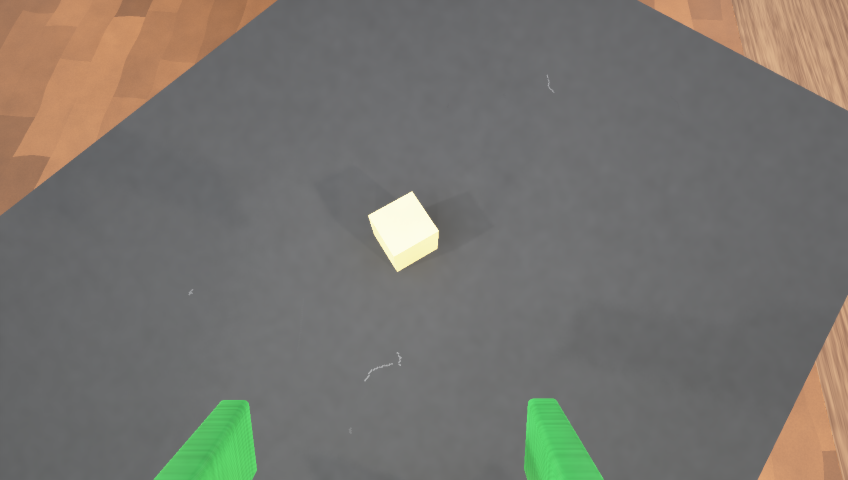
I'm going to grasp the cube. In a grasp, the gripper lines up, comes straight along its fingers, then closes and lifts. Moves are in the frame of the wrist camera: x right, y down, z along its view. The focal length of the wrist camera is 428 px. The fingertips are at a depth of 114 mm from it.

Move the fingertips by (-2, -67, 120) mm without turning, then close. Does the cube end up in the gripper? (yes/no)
yes
